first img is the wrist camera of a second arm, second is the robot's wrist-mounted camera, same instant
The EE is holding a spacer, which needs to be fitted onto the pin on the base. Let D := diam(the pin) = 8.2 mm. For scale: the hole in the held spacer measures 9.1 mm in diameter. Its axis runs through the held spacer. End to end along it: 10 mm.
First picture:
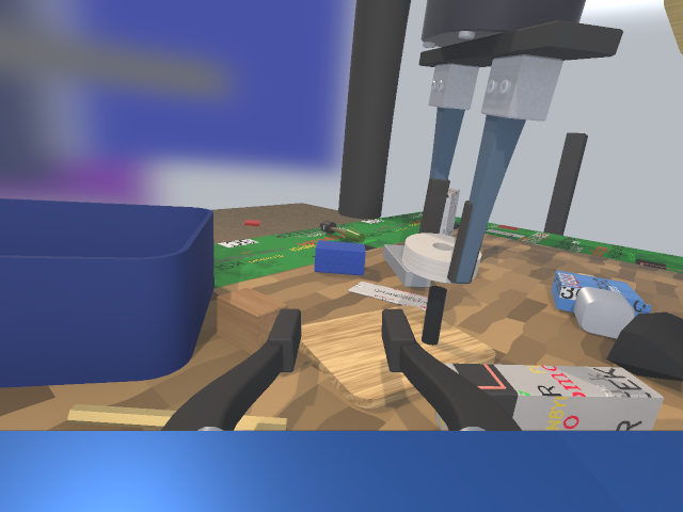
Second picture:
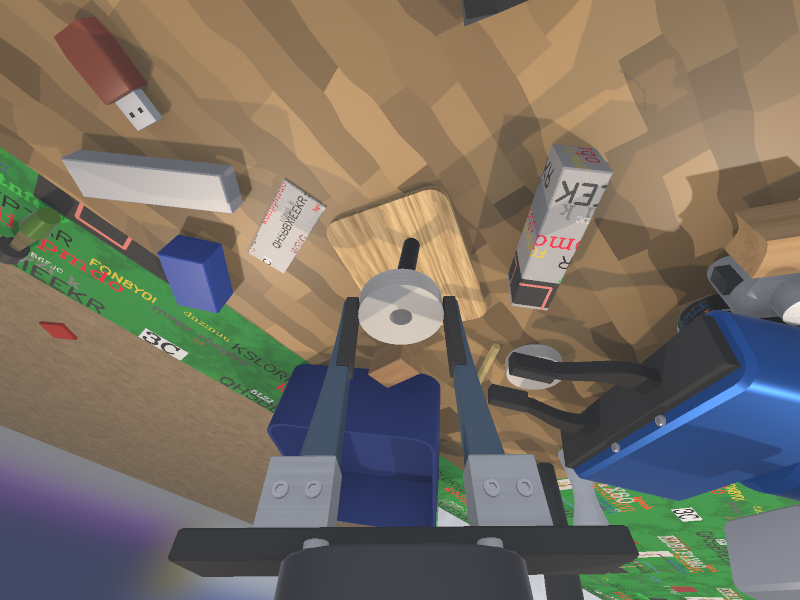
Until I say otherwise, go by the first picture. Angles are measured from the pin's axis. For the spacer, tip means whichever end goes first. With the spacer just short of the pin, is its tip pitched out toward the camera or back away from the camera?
Back away from the camera
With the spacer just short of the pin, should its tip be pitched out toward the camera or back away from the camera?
Out toward the camera
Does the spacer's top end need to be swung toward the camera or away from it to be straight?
The top end needs to be swung away from the camera.
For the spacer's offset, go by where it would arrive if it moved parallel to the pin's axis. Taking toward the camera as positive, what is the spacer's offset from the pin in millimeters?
0.9 mm
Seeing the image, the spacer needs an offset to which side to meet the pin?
The right
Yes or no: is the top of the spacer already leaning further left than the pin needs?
no
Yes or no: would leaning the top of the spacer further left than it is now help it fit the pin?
yes
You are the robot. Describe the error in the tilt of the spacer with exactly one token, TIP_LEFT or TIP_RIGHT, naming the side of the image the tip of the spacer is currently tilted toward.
TIP_LEFT
